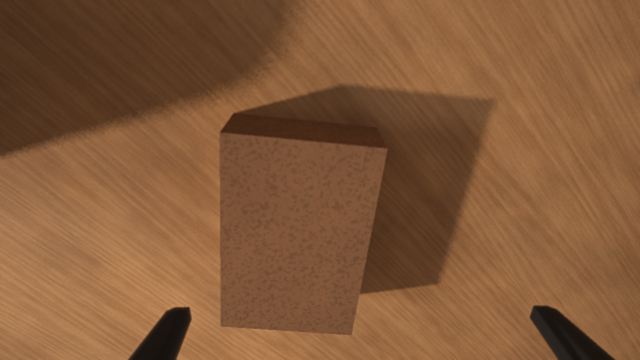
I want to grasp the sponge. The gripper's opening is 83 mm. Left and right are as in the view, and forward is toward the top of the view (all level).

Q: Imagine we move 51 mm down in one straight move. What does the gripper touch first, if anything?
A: Nothing

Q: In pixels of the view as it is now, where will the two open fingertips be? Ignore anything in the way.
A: (232, 208) and (458, 208)
